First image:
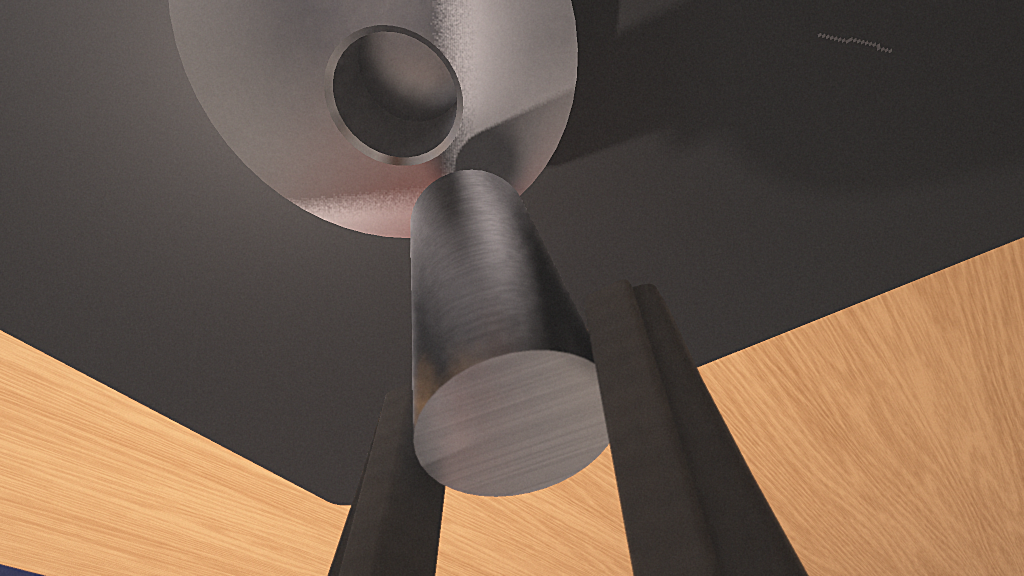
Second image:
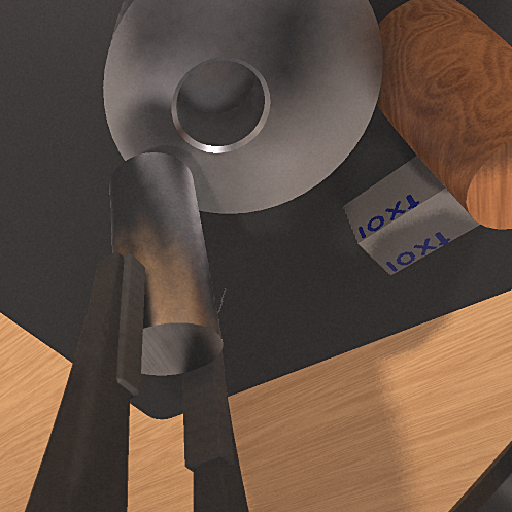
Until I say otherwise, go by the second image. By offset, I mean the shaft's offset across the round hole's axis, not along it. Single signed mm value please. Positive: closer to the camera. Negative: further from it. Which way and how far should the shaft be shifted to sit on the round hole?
14.2
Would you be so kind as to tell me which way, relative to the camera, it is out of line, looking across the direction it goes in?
Away from the camera
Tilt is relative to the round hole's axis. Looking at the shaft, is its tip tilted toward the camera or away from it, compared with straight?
toward
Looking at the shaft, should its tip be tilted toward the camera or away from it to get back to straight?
away
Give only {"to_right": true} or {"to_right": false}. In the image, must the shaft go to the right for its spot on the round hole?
{"to_right": true}
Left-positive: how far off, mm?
19.2 mm
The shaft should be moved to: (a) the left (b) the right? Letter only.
b
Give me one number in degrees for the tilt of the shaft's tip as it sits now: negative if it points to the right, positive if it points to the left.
+6°
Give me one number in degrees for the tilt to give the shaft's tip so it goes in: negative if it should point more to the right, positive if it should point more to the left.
-6°
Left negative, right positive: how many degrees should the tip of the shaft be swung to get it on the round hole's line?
6°
